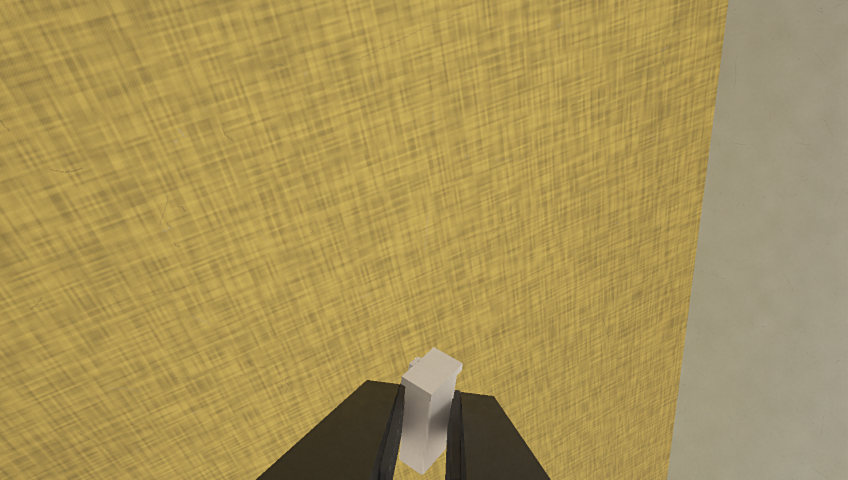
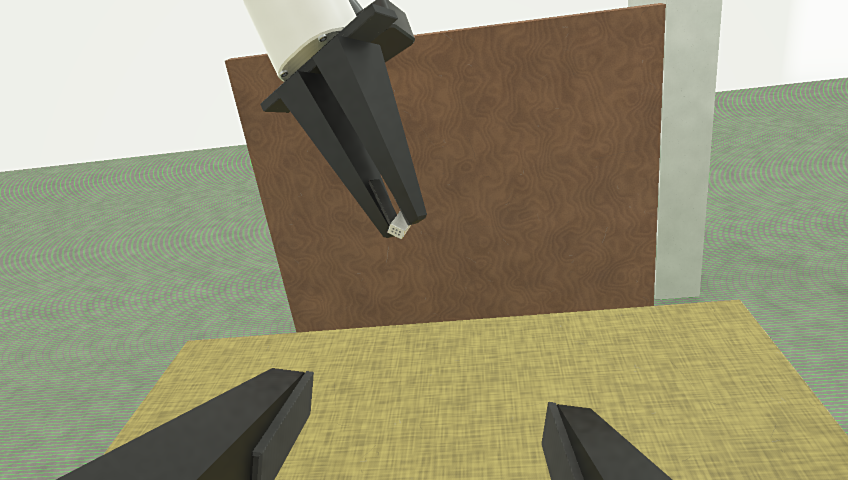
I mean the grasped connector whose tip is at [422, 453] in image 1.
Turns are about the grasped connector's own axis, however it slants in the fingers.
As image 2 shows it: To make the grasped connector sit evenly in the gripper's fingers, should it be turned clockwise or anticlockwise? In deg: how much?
31 degrees clockwise

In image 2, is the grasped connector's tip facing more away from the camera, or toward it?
Toward
